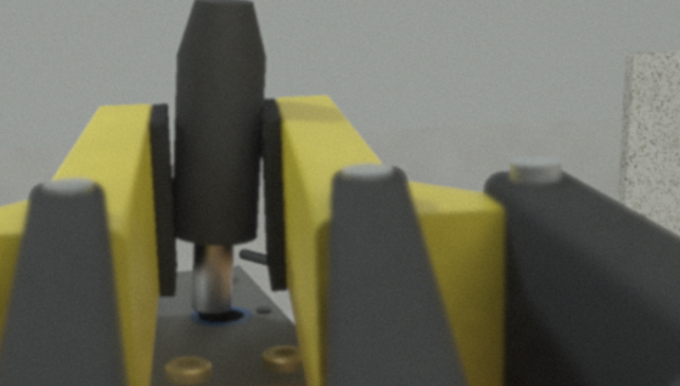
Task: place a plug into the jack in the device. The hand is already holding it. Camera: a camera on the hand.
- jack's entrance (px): (221, 315)
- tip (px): (211, 312)
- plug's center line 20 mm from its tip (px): (217, 168)
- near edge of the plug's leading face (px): (211, 316)
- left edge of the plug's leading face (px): (197, 311)
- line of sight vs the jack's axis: 71 degrees
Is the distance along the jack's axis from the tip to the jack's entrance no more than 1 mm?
yes
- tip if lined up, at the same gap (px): (221, 313)
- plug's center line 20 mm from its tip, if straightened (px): (206, 168)
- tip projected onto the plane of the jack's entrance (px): (211, 314)
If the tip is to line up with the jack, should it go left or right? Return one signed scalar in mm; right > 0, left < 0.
1.4
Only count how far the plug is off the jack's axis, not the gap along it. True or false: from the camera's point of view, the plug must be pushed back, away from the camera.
False
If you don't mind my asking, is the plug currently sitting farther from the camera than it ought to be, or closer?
farther
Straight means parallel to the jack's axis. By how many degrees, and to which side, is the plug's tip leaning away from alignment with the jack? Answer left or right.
4 degrees, left
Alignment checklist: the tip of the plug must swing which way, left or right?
right
